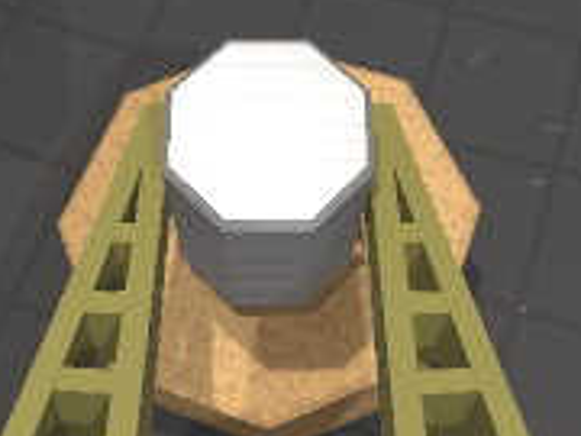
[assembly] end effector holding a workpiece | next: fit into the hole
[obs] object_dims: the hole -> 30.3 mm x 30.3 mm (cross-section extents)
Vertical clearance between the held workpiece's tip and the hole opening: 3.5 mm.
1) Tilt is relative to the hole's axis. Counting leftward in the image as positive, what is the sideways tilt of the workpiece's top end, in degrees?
-4°
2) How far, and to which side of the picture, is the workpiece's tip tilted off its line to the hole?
4° to the left
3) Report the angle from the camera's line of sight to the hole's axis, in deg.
20°
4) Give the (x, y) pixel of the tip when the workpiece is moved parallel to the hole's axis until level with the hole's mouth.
[269, 234]
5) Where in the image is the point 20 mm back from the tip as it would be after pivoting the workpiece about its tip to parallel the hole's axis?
[257, 187]
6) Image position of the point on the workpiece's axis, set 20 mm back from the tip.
[267, 192]
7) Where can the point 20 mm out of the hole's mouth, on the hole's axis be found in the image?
[267, 194]
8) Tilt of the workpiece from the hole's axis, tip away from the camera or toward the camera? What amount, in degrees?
Away, 3°
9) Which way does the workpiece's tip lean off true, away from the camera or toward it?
Away
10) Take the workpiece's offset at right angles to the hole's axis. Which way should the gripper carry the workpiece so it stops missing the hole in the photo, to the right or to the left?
It should carry it to the right.
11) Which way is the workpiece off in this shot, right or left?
It's off to the left.
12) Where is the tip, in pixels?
[267, 228]
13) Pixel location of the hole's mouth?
[276, 234]
